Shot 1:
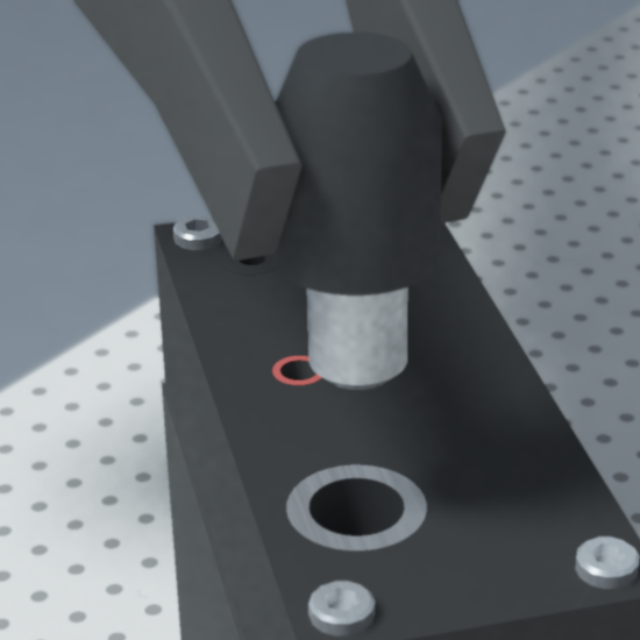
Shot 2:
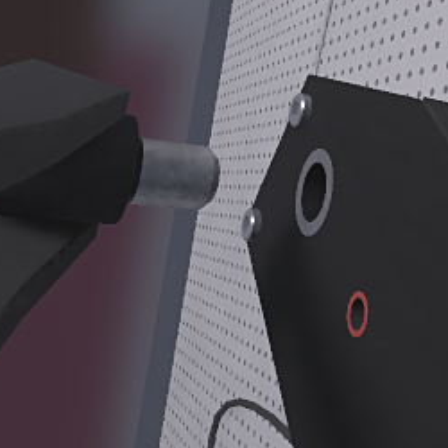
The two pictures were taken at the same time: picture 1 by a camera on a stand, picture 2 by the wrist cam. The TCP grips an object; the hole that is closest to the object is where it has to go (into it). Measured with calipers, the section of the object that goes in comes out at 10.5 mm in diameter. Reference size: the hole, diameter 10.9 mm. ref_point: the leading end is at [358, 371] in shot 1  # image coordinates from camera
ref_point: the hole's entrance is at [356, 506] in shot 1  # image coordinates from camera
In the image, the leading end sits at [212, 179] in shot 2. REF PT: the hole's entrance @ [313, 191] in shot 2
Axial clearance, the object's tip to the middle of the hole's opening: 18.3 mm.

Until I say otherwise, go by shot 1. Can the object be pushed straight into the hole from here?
Yes. It's lined up and straight, so slide it straight in.
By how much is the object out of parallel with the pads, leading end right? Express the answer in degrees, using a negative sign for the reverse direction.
2
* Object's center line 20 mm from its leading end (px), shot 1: [356, 202]
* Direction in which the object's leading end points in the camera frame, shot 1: [-0.01, 0.83, 0.56]
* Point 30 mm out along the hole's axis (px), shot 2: [138, 169]
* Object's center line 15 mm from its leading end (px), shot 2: [116, 168]
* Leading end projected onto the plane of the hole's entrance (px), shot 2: [313, 192]
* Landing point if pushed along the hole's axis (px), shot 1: [358, 506]
